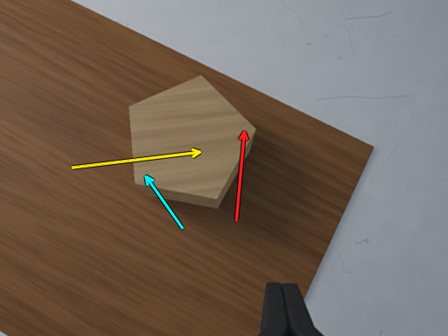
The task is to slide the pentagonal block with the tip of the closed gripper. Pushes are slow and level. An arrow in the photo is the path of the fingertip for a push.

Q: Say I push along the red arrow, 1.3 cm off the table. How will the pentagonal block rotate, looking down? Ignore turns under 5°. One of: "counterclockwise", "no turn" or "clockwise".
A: counterclockwise
